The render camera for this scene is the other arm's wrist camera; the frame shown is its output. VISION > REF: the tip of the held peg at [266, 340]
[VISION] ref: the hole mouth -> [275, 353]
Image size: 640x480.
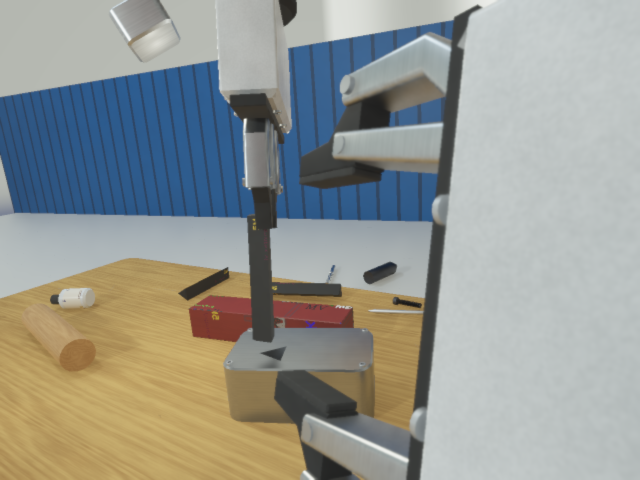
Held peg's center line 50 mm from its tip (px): [262, 259]
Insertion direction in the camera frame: [0.07, 0.97, 0.24]
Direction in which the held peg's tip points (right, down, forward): [0.04, 1.00, 0.04]

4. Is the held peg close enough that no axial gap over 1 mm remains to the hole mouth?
No
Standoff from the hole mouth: 9 mm
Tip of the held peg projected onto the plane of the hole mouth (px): [267, 353]

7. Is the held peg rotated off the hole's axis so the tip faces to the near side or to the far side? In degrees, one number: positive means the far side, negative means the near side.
-11

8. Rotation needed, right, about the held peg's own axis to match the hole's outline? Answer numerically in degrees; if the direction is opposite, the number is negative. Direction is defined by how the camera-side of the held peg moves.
-8

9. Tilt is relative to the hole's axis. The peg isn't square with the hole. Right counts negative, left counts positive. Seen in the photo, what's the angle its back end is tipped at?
-3°

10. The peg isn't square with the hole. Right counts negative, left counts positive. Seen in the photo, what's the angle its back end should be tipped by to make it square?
3°

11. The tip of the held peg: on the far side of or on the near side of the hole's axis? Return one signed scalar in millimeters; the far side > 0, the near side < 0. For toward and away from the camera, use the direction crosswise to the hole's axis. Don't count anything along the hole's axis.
1
